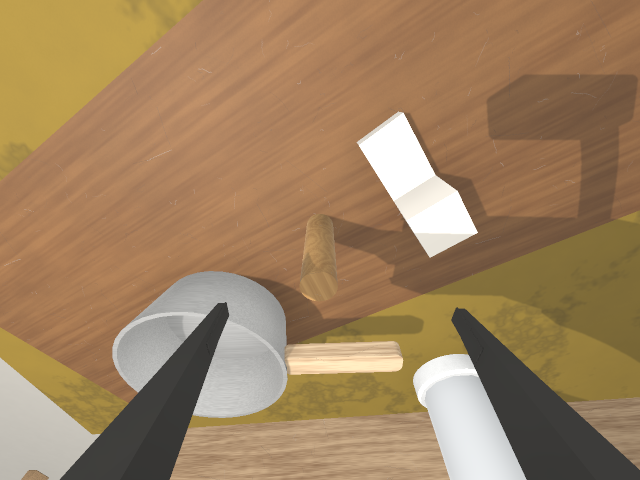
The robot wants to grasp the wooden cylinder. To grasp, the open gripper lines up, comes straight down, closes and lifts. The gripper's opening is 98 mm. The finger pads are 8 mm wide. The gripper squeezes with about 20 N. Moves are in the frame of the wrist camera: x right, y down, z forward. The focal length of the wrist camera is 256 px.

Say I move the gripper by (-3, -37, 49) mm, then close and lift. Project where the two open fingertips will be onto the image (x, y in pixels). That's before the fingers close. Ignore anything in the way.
(251, 228) and (407, 232)

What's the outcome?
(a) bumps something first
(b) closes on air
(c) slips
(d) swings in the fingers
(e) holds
b
